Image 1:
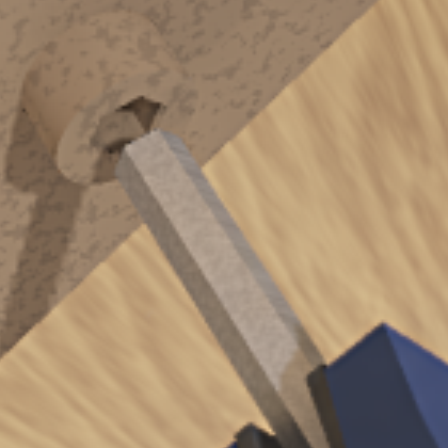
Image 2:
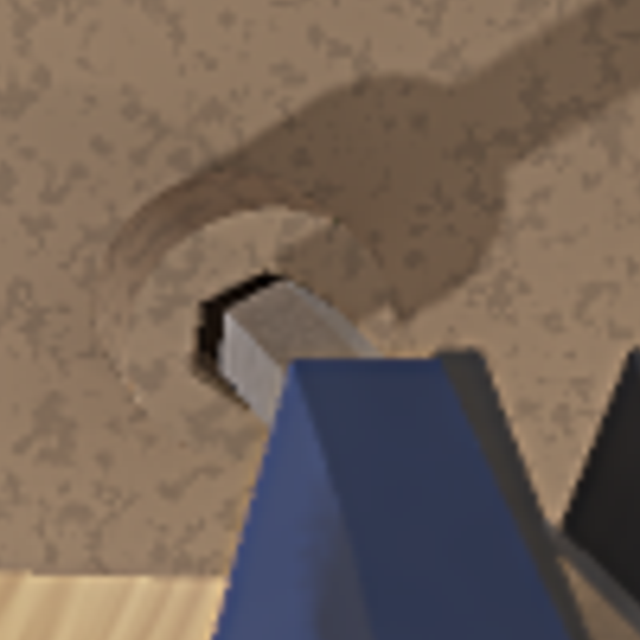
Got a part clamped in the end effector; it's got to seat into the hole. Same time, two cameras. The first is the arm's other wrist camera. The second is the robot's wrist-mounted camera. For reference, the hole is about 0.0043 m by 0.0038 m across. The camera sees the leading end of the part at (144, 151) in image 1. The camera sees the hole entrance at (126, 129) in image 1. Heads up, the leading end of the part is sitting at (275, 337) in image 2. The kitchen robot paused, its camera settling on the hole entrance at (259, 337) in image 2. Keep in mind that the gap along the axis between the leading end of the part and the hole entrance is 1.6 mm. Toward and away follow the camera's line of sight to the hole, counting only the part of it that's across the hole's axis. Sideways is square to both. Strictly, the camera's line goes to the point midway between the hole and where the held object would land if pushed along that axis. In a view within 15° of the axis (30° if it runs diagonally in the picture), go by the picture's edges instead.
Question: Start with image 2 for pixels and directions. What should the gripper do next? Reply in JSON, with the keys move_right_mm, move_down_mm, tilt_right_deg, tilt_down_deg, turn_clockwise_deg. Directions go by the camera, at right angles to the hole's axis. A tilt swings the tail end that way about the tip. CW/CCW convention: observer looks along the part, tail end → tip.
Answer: {"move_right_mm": 0.0, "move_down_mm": 0.5, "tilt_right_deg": 0, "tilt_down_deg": 0, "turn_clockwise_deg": 2}
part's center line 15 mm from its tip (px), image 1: (277, 362)
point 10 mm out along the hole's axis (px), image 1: (211, 263)
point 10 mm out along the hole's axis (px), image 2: (352, 439)
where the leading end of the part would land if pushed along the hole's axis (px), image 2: (262, 322)
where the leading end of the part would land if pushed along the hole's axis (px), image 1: (131, 131)
